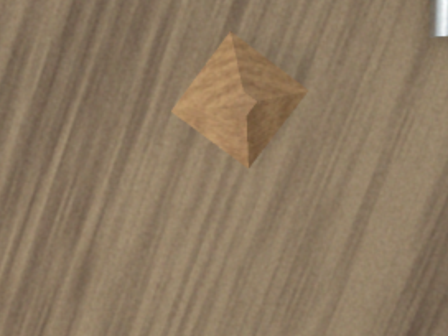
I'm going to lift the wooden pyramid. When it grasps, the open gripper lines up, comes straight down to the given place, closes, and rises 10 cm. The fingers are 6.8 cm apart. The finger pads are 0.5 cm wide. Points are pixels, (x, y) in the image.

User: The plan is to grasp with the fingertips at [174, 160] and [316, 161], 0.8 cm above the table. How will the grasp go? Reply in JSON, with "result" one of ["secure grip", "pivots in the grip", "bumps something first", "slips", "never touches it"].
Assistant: {"result": "never touches it"}
